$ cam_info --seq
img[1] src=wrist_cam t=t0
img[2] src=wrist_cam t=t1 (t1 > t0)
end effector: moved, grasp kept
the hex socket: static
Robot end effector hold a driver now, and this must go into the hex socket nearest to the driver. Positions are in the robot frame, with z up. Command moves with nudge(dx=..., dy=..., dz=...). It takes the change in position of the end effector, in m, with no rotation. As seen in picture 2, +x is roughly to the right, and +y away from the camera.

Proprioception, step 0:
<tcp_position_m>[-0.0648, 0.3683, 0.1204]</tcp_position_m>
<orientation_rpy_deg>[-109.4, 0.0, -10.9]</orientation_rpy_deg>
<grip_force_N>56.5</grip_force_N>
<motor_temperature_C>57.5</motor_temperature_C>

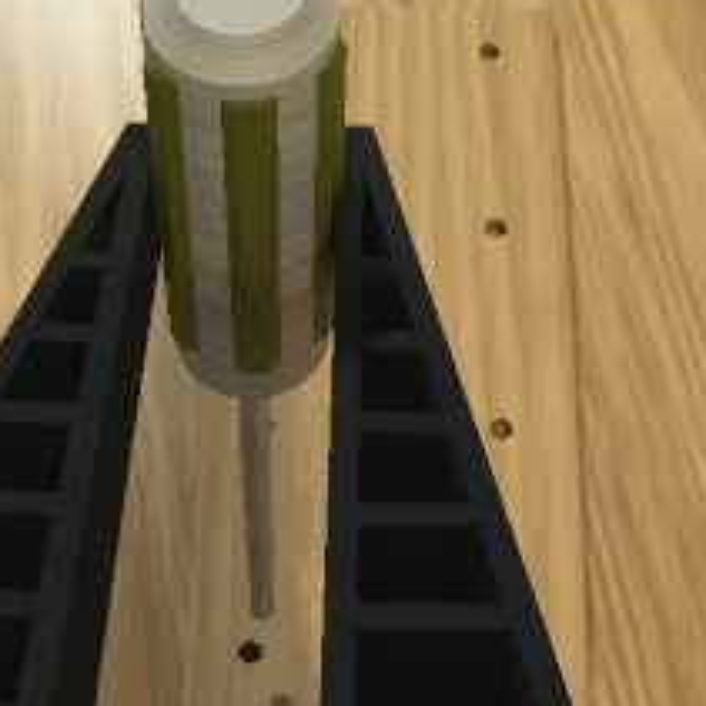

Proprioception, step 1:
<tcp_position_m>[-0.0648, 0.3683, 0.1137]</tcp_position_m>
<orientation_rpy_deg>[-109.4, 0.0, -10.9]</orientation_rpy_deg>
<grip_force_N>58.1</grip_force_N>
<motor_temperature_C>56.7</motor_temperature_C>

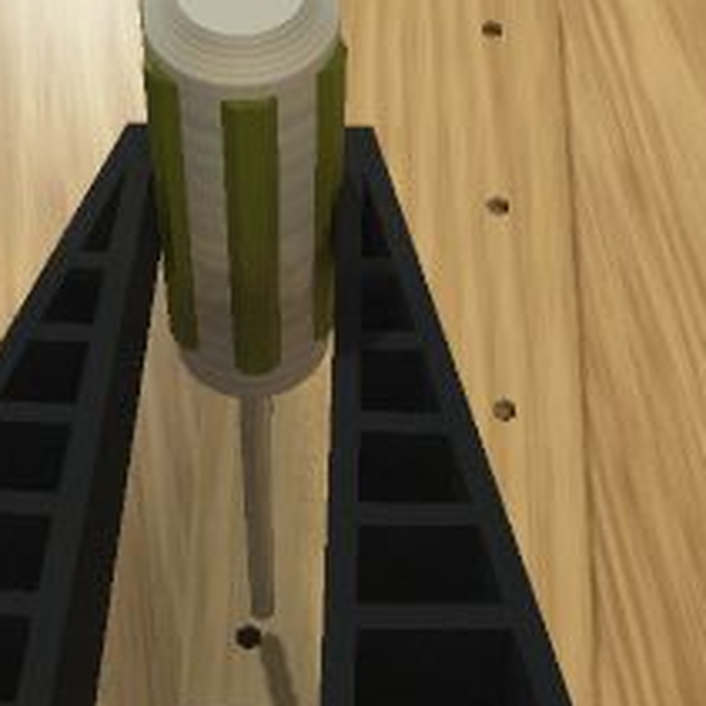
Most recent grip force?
58.1 N
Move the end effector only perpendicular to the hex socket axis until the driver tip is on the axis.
nudge(dx=-0.0027, dy=-0.0027, dz=0.0000)
